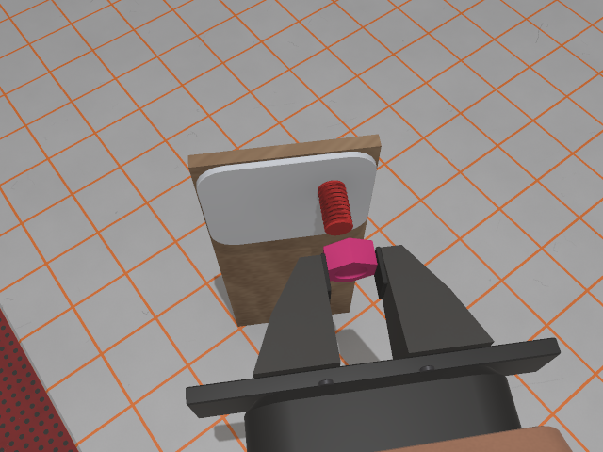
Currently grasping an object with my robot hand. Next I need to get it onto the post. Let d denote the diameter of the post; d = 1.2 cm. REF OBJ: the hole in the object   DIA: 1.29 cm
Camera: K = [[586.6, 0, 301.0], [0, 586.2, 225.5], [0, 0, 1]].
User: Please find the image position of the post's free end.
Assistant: (339, 229)
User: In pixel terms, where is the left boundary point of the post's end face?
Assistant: (324, 231)
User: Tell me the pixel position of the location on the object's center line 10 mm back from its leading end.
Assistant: (351, 272)
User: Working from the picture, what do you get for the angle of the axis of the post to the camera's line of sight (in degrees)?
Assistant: 63
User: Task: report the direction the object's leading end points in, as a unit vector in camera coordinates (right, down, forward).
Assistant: [-0.13, -0.90, 0.42]
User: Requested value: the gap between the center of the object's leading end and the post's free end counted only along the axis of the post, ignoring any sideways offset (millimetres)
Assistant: 8
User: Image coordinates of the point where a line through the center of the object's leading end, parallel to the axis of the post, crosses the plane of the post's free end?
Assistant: (343, 231)
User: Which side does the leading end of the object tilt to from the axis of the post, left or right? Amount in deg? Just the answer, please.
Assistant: 1° right
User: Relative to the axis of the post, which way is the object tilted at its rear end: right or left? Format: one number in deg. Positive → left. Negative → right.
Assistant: 1
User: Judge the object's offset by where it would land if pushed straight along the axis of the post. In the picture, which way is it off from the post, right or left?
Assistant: right
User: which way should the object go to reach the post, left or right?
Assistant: left
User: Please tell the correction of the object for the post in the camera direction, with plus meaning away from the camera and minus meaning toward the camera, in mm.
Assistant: -3 mm
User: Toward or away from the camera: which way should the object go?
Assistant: Toward the camera
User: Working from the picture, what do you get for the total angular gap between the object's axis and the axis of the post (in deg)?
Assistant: 3
